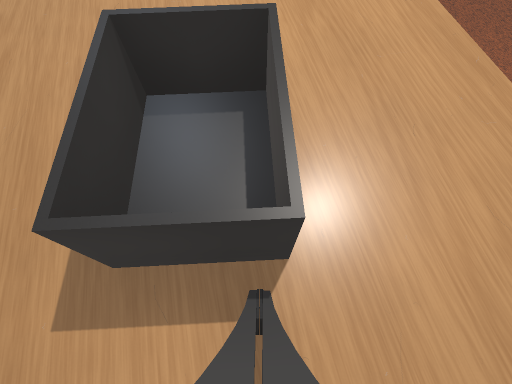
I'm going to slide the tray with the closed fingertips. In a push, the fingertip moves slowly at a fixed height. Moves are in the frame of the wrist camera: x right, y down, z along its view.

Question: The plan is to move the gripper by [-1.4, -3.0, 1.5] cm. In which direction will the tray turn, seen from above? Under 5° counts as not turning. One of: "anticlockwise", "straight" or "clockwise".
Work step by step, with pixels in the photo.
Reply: The push goes from [259, 296] to [230, 223].
In the photo, it goes mostly up.
The center of mass is at [197, 141]. Projected to the push's height, it's at [202, 157].
The push's line passes through the center of mass.
Pushing up, through the center of mass, slides it with almost no turn.
Answer: straight

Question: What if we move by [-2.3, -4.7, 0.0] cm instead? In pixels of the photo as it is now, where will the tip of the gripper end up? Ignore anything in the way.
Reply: [206, 188]

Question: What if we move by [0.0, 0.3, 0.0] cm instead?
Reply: [259, 303]

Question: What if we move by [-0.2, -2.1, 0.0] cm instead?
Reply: [254, 248]
